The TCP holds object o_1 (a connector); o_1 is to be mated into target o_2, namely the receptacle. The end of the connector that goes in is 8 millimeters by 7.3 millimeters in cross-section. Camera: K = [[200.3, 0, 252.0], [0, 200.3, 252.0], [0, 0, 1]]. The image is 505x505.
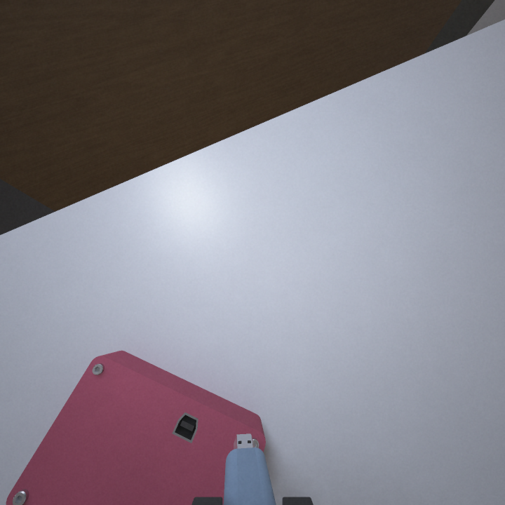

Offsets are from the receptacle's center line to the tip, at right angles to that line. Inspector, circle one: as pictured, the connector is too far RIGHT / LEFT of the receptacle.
Right
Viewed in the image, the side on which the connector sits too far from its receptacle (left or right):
Right
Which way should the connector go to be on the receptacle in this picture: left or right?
left
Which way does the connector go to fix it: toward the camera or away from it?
Away from the camera, 6 mm.
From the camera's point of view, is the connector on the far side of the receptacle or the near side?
The near side
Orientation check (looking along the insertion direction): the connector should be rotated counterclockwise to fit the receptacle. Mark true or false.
False
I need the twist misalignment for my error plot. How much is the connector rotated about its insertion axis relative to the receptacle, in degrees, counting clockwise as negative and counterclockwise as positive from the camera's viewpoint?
23.1°
